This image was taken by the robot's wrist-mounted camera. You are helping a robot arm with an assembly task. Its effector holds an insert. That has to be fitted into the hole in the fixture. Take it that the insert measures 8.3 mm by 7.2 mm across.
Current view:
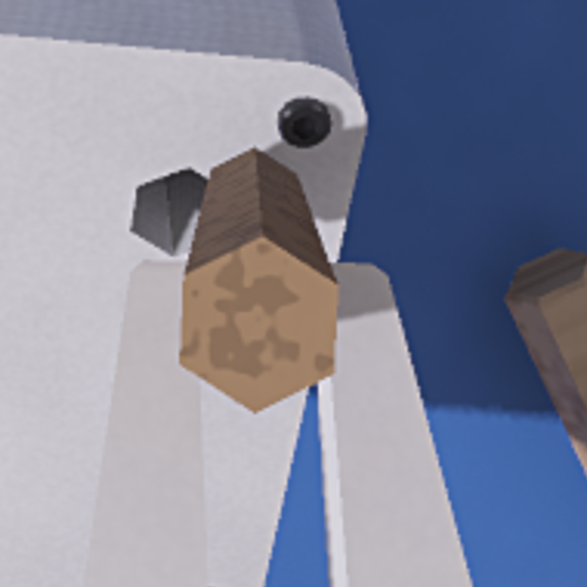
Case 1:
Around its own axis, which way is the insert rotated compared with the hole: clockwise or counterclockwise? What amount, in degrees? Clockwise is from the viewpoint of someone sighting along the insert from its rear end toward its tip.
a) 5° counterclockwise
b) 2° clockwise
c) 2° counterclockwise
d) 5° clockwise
a
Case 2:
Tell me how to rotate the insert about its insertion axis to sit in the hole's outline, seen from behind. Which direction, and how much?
Clockwise, 5 degrees
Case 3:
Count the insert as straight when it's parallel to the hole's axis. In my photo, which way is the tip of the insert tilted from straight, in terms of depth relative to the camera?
Away from the camera
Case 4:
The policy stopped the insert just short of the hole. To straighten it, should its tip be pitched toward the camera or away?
Its tip should be pitched toward the camera.
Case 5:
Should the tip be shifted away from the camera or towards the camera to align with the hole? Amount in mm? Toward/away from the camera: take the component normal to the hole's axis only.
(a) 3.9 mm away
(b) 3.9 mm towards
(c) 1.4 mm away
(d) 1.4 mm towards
a
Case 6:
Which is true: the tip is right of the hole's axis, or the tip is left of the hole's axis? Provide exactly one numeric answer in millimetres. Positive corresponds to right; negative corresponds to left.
6.2
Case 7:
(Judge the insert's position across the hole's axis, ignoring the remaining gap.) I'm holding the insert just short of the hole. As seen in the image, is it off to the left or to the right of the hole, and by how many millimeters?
To the right, 6.2 mm
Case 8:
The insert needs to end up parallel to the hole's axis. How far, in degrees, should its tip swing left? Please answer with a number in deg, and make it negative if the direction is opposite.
1
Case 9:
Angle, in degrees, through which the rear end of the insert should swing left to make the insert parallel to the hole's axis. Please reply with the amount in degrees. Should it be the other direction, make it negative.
-1
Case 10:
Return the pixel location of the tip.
(252, 196)
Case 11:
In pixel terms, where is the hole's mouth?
(181, 212)
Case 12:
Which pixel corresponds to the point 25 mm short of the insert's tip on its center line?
(253, 223)
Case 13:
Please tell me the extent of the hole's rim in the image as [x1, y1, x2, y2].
[130, 169, 232, 255]
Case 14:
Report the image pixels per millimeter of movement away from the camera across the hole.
9.4
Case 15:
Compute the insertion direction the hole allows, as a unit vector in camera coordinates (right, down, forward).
[0.02, -0.50, 0.86]
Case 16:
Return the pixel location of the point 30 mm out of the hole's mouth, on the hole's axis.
(207, 446)
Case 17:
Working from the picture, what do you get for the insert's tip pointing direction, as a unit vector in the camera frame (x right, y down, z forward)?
[0.12, 0.00, 0.99]
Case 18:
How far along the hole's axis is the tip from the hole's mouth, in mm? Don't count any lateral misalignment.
4.3 mm
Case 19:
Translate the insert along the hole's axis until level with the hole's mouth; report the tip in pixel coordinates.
(247, 167)
